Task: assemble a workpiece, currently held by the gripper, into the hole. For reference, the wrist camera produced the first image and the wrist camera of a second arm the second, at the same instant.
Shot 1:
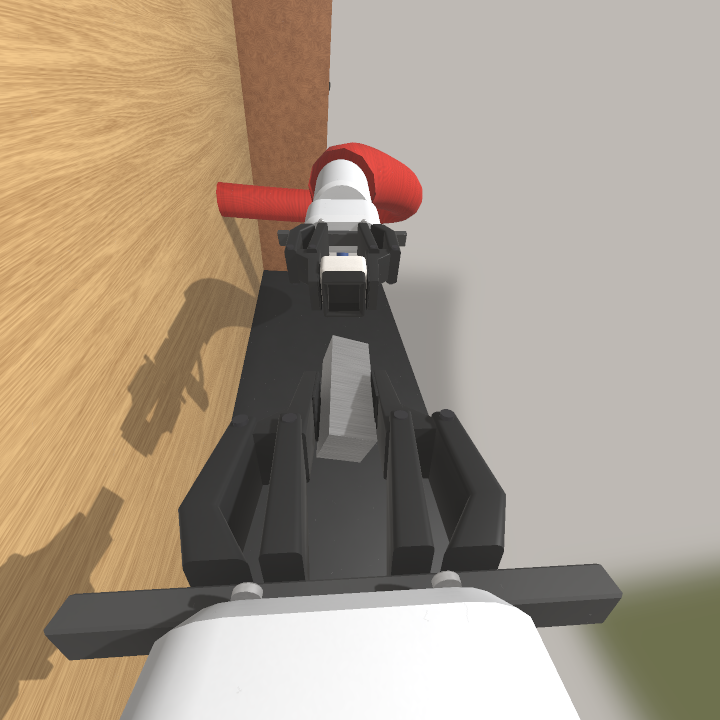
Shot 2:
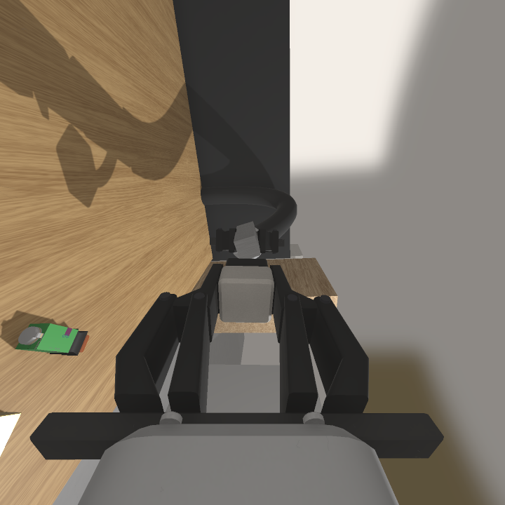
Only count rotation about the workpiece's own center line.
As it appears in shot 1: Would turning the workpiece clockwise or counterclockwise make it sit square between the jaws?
Counterclockwise
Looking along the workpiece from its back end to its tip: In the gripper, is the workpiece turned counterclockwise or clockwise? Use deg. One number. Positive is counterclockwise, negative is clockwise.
-18.7
